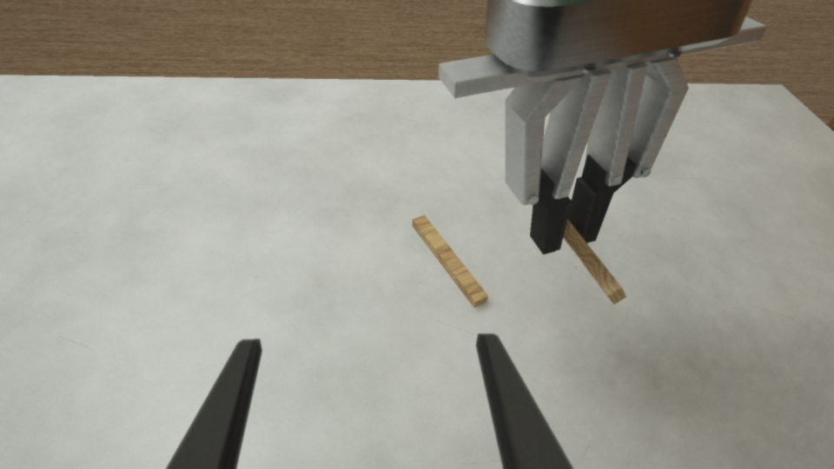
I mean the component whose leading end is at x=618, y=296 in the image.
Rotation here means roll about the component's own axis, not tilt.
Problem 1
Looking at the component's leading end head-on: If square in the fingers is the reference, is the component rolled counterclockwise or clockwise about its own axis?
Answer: counterclockwise
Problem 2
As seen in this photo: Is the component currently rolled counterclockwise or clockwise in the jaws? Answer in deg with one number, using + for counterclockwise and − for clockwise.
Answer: +31
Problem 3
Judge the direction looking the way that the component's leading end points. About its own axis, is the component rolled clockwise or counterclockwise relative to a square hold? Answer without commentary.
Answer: clockwise
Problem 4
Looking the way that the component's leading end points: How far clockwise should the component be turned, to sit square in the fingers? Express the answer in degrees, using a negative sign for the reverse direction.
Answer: -31
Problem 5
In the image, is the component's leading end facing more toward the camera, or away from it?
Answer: toward
